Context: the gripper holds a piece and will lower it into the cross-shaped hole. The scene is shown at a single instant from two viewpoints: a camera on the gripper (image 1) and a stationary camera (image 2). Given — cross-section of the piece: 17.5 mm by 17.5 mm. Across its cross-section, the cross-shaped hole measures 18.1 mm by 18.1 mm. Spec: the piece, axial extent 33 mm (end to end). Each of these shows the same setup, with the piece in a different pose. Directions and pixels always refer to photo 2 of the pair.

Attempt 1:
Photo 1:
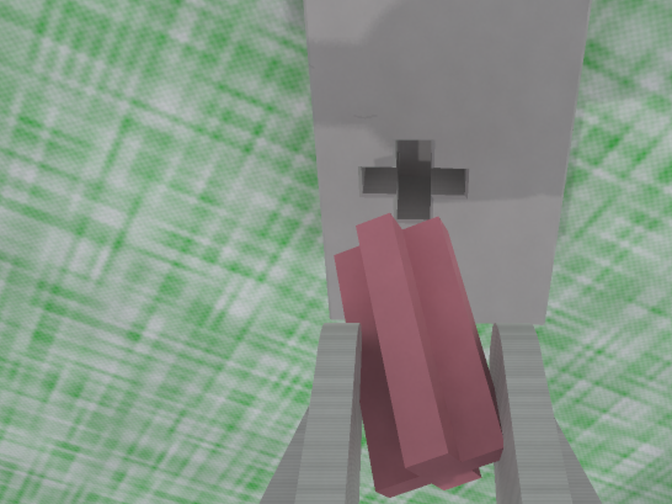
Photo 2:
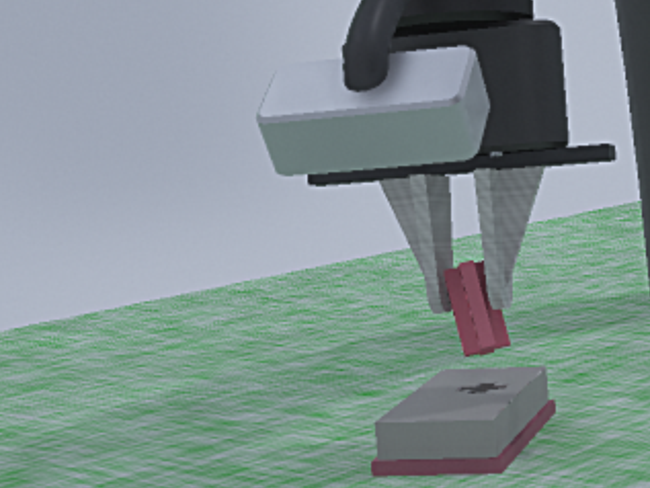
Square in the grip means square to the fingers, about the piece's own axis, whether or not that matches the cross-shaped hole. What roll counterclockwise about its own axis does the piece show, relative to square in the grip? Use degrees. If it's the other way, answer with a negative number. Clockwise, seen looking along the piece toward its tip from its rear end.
18

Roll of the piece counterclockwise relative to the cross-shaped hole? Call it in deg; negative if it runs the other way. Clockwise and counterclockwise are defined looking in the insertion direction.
20

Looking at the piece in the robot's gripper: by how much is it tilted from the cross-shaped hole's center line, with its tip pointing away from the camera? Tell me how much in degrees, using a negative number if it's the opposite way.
-19

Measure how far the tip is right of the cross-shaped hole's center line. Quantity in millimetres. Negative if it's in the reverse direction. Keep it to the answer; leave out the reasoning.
3.0

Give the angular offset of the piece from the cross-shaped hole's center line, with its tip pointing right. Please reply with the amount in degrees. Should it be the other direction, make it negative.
10

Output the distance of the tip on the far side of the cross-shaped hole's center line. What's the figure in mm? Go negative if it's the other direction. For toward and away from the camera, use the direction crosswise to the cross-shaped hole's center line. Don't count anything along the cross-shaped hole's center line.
-0.7
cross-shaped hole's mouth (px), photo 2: x=482, y=387
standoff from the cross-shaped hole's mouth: 14.1 mm

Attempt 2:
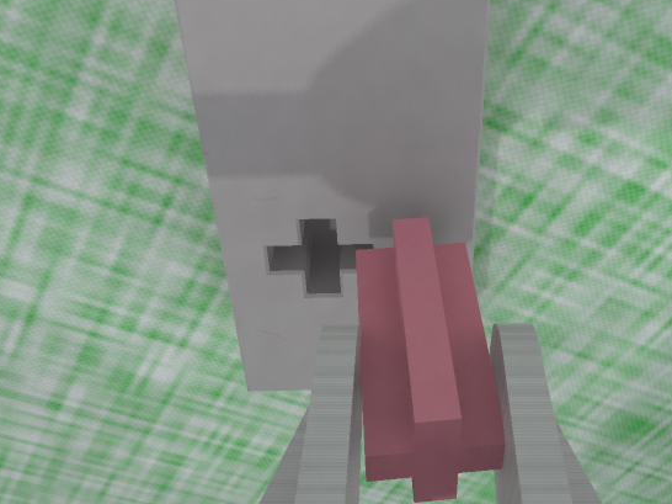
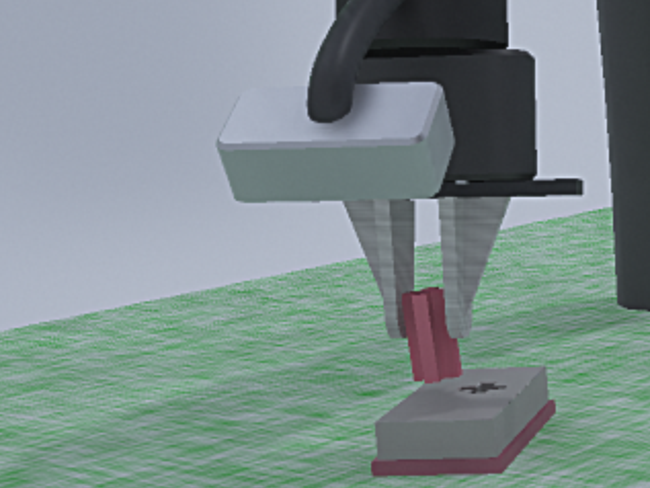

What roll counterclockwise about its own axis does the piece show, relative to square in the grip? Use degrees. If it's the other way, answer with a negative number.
0

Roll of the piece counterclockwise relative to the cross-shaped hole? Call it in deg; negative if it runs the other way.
0

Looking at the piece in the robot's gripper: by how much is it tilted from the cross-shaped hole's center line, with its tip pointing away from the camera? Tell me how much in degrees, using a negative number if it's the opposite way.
-1

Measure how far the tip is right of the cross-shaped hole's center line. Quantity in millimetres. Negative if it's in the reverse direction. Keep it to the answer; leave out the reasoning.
-16.2

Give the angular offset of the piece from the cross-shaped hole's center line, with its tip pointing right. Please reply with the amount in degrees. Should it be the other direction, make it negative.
4

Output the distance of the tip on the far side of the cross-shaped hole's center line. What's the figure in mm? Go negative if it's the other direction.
-1.3
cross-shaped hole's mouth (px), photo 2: x=482, y=387
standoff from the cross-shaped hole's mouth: 5.4 mm

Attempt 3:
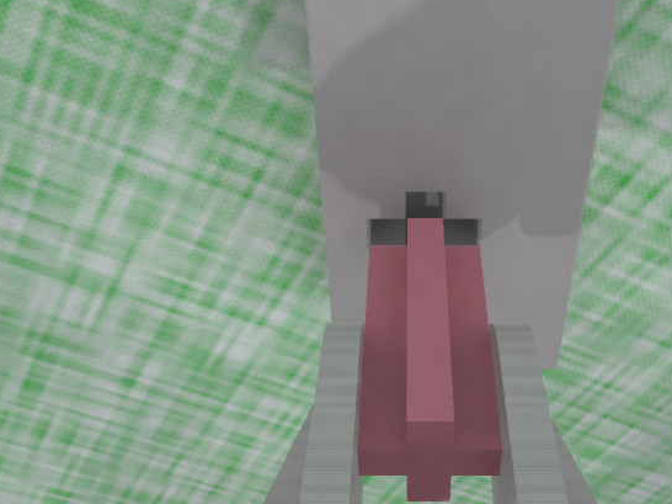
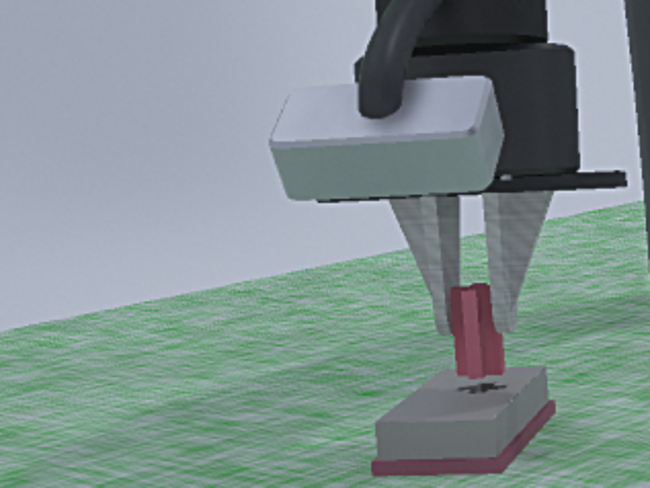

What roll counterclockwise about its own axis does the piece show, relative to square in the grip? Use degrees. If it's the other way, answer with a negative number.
0

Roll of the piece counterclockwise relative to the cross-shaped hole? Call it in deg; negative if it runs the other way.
0

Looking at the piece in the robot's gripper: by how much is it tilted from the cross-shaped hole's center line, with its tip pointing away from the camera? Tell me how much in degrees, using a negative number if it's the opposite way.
0

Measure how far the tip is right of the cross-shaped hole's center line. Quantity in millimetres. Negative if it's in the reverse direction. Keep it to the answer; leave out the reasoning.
0.0

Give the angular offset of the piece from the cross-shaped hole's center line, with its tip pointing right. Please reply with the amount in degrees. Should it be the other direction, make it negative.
0

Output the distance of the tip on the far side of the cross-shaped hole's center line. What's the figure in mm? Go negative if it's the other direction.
0.0
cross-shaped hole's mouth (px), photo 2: x=482, y=387
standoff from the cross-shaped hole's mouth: 5.3 mm

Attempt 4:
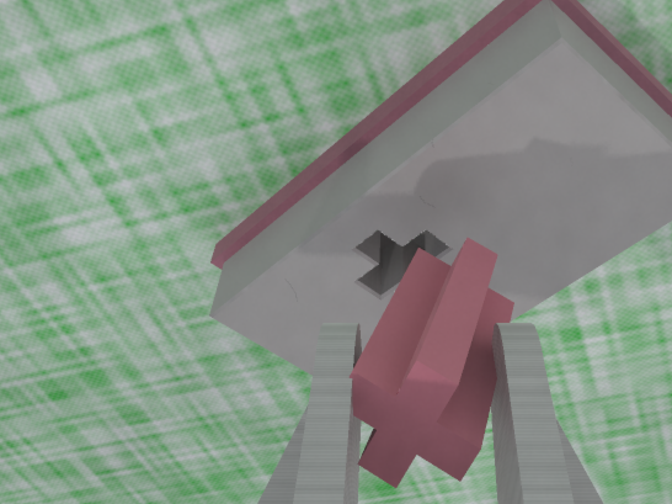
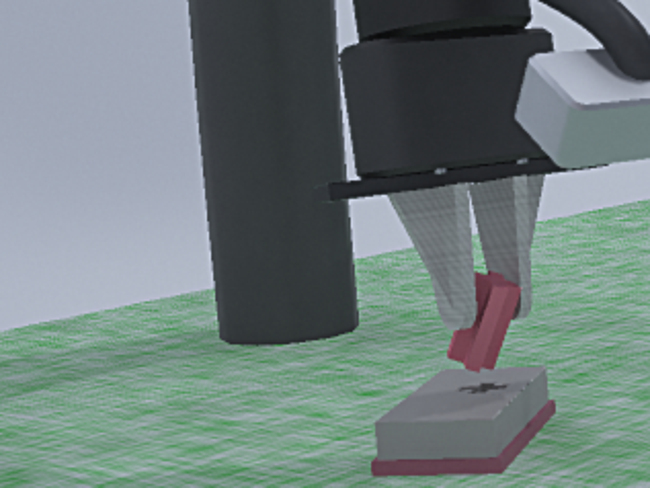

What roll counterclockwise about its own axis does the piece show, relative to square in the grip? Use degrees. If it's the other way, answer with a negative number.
-25

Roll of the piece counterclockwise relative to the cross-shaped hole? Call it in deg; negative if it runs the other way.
22

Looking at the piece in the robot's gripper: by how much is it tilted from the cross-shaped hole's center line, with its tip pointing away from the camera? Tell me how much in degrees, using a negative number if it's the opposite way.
10

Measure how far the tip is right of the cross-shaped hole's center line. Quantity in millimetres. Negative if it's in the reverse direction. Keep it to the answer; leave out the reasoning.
-3.9

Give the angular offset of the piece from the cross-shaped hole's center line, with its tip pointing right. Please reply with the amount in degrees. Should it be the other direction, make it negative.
-22

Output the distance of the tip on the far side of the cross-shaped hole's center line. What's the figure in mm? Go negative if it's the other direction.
-12.0
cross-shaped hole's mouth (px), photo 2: x=482, y=387
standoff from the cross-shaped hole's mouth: 12.5 mm

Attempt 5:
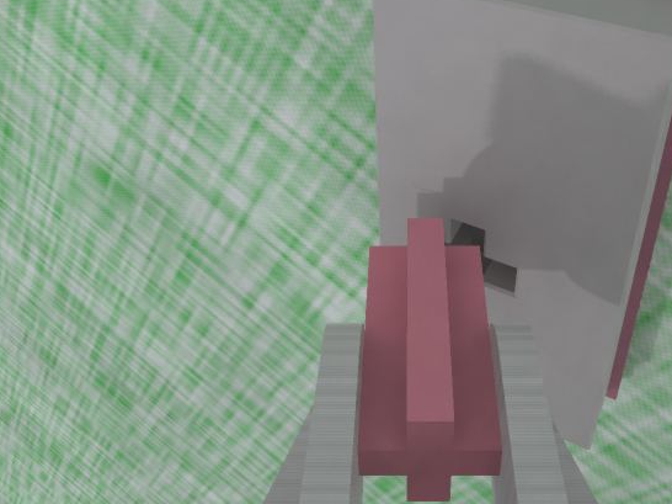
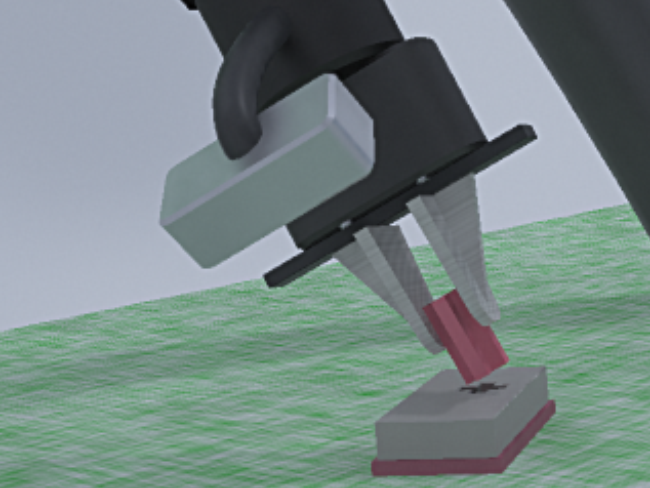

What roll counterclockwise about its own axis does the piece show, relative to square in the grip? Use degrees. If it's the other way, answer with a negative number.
0

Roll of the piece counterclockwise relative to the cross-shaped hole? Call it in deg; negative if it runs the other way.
0

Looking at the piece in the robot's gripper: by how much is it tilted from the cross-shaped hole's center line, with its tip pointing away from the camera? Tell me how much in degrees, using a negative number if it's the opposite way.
-7

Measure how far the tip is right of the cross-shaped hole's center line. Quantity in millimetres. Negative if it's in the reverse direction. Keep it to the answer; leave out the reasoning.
2.7

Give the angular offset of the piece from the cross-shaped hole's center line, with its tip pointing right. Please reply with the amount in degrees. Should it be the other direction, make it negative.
25

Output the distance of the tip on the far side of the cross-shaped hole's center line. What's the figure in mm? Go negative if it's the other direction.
-7.0
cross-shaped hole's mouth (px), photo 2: x=482, y=387
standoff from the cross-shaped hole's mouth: 6.8 mm
